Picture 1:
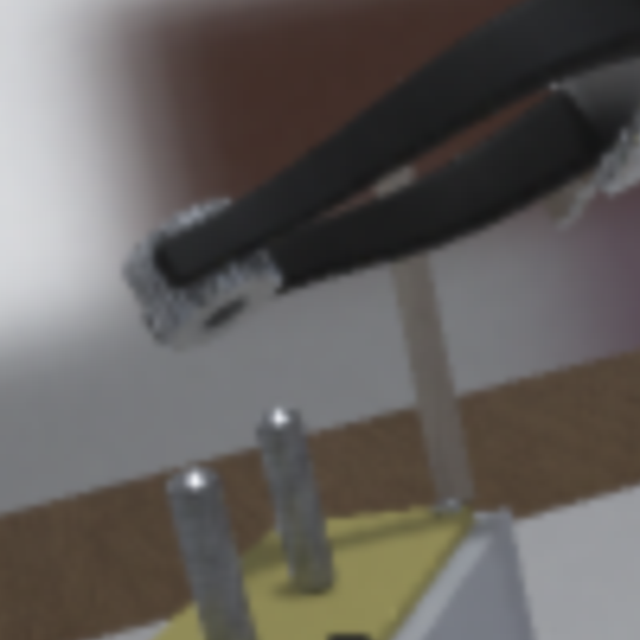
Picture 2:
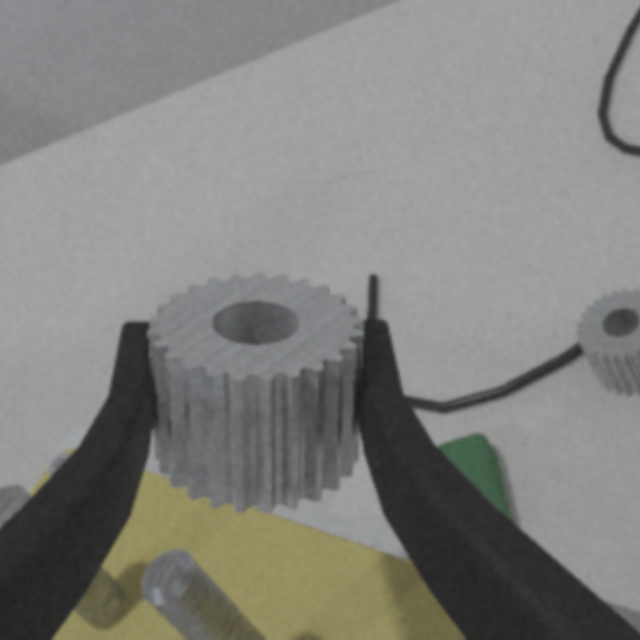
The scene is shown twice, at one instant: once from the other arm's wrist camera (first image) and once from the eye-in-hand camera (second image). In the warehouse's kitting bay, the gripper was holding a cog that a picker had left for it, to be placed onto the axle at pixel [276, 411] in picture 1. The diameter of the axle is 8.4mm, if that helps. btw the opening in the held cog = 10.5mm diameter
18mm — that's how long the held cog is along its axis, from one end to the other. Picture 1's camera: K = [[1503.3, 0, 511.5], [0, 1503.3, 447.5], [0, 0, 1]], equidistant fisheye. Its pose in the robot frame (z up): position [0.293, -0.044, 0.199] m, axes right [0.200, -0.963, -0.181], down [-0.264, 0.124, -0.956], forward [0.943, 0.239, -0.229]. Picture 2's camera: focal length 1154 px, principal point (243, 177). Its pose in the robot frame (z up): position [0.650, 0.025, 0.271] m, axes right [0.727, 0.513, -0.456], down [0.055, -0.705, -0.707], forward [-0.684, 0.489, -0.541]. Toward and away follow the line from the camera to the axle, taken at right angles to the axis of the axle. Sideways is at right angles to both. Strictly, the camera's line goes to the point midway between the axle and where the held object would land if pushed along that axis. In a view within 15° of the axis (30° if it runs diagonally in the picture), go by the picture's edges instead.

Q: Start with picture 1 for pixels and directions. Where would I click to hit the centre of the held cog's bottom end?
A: (225, 313)
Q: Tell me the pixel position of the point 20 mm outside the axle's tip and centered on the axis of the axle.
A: (252, 301)
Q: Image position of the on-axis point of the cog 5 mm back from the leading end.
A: (211, 292)
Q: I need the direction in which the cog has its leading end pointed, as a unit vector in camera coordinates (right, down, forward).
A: [0.56, 0.82, -0.10]
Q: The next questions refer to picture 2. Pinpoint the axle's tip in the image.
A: (162, 570)
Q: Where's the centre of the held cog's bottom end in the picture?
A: (257, 447)
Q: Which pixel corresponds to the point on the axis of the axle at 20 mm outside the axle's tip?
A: (85, 489)
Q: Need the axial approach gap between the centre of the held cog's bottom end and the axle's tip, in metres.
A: 0.0166 m
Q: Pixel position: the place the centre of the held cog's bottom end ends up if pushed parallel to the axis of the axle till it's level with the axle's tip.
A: (313, 519)
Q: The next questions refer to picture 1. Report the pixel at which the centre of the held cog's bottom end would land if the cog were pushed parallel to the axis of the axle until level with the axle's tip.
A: (243, 397)
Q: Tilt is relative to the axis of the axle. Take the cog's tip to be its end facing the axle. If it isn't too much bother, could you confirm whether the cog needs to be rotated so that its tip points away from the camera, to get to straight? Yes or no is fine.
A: Yes
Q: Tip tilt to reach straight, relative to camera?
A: 23° away from the camera.
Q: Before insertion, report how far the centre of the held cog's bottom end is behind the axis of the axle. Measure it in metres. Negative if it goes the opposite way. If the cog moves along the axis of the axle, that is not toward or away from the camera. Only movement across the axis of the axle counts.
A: 0.0223
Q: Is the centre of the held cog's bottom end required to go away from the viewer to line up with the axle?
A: No
